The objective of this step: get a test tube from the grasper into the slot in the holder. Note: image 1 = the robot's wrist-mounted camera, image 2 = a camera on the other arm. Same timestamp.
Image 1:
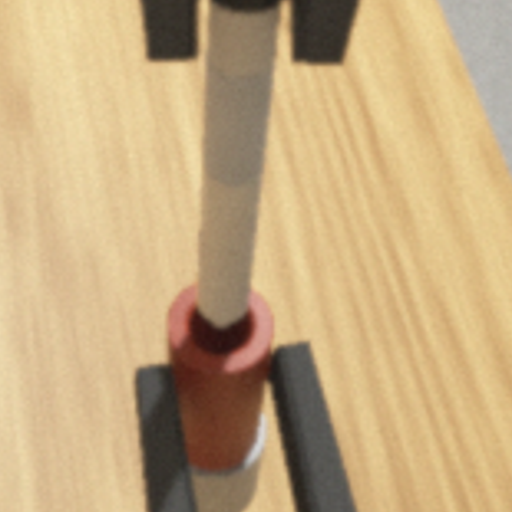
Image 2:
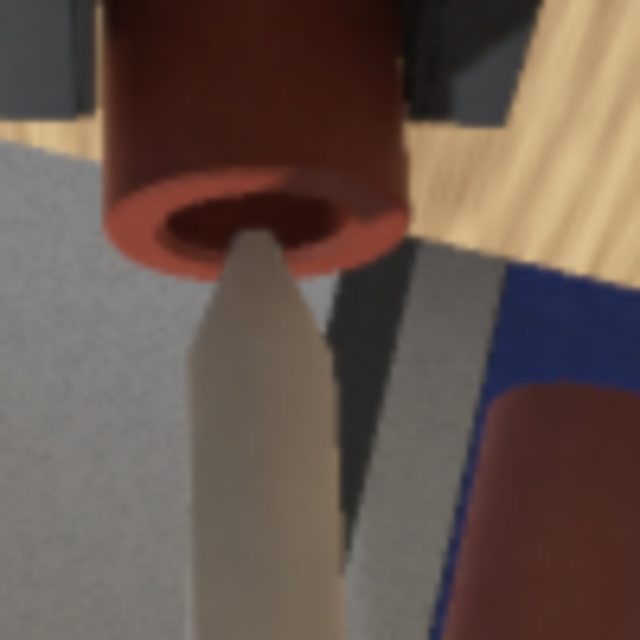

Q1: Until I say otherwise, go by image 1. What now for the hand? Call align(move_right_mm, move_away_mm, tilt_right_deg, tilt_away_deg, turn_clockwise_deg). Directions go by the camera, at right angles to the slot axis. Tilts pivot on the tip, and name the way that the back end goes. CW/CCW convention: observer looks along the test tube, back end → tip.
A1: align(-0.1, -0.4, 0, 0, 0)
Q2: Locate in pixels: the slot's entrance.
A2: (220, 323)
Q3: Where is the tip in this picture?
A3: (221, 321)
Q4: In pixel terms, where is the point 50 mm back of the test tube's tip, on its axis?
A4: (232, 163)
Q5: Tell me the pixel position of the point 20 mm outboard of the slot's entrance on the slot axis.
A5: (224, 268)
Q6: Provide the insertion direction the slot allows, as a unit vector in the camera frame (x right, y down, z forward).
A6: [0.01, 0.60, 0.80]
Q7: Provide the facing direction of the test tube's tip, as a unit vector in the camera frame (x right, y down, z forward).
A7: [0.01, 0.60, 0.80]
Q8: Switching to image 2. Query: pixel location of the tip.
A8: (254, 236)
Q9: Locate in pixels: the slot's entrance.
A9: (257, 232)
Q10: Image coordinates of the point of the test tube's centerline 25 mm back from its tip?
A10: (267, 624)
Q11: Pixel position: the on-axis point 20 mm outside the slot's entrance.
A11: (269, 538)
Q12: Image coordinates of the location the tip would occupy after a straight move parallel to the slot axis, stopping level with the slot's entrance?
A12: (253, 234)
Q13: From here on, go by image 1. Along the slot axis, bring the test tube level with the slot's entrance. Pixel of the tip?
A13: (221, 321)
